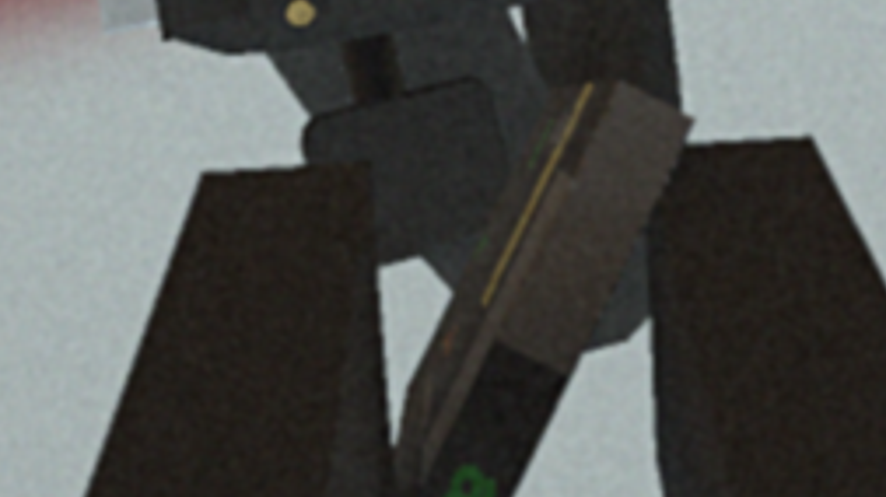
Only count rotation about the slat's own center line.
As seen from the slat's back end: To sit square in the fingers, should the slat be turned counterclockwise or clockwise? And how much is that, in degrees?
Counterclockwise, 30 degrees
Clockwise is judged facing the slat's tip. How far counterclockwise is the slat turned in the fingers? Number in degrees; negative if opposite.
30
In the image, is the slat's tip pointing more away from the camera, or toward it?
Away
